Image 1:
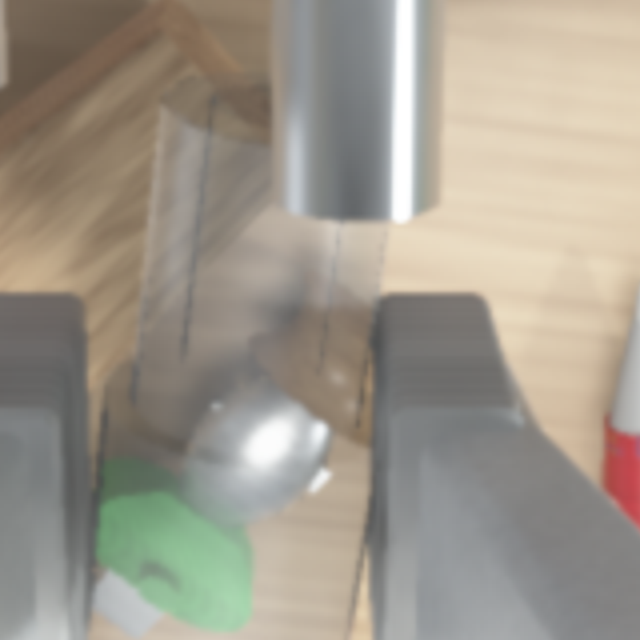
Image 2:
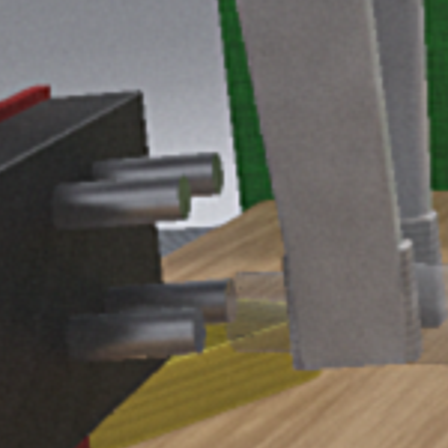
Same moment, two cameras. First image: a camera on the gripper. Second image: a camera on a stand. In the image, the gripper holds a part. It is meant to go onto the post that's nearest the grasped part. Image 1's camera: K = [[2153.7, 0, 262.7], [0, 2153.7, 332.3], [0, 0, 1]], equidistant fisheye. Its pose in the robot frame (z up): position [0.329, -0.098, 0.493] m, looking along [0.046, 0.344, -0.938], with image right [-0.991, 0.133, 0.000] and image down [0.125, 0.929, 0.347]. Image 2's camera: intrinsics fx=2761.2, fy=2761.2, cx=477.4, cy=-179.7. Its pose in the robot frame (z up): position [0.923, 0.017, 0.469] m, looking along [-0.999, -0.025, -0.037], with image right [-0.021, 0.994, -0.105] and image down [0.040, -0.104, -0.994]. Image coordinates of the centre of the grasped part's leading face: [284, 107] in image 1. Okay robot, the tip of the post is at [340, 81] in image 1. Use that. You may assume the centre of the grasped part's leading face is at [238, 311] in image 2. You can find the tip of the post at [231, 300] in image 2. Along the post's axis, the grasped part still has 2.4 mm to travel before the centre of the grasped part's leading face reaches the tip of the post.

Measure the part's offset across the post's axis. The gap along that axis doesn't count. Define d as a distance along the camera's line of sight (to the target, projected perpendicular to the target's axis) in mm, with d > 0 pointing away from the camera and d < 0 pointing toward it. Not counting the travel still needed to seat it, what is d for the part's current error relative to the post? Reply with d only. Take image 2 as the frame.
-3

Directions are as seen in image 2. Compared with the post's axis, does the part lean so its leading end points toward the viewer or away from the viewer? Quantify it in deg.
Away, 6 degrees

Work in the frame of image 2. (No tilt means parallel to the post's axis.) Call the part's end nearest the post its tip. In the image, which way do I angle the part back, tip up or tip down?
Tip down

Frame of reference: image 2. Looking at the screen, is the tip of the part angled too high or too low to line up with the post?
Too high

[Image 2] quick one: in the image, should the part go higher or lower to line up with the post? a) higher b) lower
a

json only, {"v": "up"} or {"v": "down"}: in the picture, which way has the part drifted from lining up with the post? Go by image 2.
{"v": "down"}

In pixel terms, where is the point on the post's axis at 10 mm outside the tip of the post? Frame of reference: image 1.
[338, 219]

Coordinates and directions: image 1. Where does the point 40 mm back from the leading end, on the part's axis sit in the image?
[219, 599]

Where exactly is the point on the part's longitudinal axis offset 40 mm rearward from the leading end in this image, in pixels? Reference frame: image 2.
[415, 313]

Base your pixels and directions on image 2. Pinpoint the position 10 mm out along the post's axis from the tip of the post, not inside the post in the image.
[276, 297]

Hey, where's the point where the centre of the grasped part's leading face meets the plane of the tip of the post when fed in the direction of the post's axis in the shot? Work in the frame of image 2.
[228, 312]

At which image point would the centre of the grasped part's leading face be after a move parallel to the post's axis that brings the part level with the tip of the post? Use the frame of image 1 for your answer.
[284, 75]

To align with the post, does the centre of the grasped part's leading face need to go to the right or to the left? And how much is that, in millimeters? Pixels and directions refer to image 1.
Right, 4 mm

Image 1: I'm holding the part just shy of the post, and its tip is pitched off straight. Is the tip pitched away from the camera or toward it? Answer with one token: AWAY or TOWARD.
TOWARD

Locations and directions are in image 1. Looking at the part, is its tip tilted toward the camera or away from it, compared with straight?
toward
